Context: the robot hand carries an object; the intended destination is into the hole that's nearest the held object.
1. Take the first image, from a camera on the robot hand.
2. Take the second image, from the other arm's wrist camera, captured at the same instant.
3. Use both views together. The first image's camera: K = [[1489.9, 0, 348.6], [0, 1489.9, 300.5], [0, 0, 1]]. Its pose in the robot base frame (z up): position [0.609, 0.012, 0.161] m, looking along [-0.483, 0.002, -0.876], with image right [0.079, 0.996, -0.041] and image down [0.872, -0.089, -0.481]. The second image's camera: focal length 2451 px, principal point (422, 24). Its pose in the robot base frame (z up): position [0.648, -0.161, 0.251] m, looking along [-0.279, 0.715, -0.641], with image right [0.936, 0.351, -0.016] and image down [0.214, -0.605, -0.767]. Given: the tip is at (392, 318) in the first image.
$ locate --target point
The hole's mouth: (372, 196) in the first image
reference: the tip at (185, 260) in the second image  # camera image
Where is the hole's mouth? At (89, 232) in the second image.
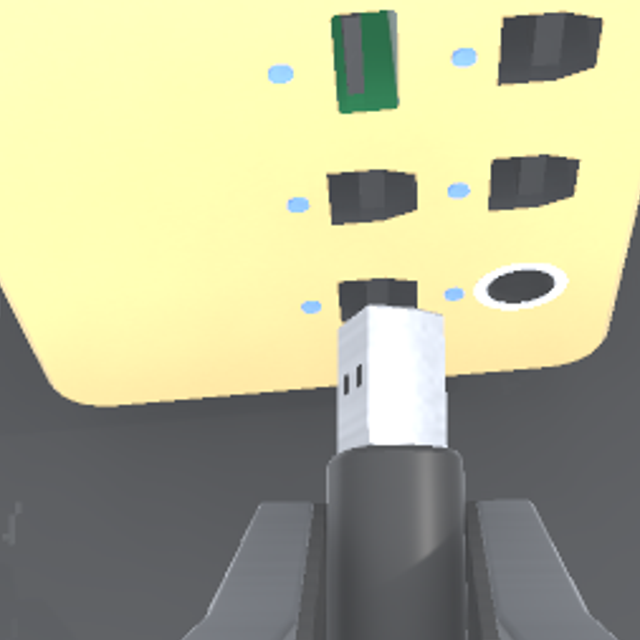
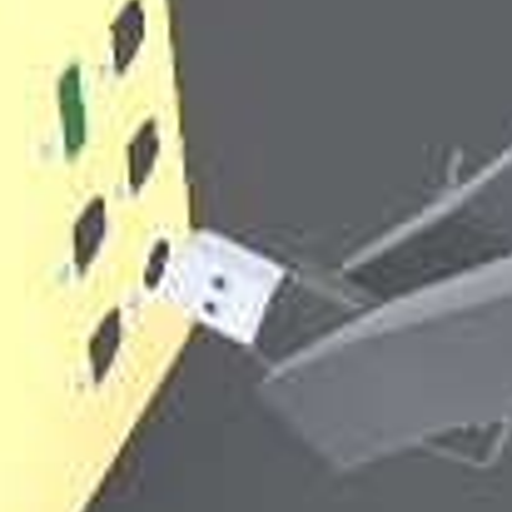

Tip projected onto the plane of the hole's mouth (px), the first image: (380, 202)

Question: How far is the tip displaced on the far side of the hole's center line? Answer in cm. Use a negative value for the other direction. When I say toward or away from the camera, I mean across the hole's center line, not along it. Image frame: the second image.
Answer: 0.13

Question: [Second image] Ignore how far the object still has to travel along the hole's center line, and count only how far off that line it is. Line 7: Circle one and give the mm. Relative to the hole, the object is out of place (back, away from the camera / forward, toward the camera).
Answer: Back, away from the camera, 1.3 mm
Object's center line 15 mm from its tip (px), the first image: (394, 492)
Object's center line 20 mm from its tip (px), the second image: (336, 338)
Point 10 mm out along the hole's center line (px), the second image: (167, 253)

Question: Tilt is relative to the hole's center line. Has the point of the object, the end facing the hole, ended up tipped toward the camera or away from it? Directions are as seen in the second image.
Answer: Toward the camera
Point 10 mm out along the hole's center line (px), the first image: (383, 294)
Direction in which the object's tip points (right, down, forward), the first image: [-0.01, -0.96, 0.27]

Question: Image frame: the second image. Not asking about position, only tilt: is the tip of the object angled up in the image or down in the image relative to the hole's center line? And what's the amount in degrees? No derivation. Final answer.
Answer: 12° up

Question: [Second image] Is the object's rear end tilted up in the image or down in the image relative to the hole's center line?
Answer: Down
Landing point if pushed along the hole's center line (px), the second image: (93, 236)
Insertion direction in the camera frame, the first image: [-0.08, -0.87, 0.48]

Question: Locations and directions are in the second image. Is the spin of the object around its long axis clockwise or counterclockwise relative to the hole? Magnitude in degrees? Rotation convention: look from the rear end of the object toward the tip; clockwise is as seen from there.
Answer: 20° clockwise

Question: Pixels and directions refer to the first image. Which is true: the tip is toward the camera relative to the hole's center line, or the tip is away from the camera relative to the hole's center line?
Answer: Away

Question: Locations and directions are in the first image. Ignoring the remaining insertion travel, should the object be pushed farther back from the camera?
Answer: No.
